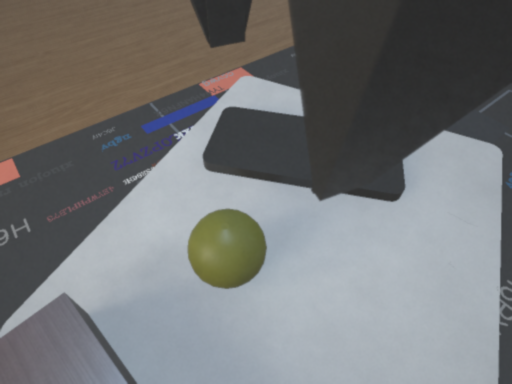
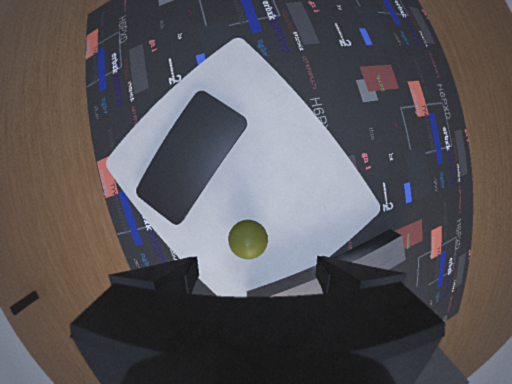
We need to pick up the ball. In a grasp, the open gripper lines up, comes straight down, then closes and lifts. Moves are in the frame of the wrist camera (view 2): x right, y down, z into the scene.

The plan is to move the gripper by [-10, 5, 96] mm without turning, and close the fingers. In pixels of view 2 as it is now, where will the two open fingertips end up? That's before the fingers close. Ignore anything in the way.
[212, 240] and [283, 241]

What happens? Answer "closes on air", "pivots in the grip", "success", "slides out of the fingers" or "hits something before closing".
success
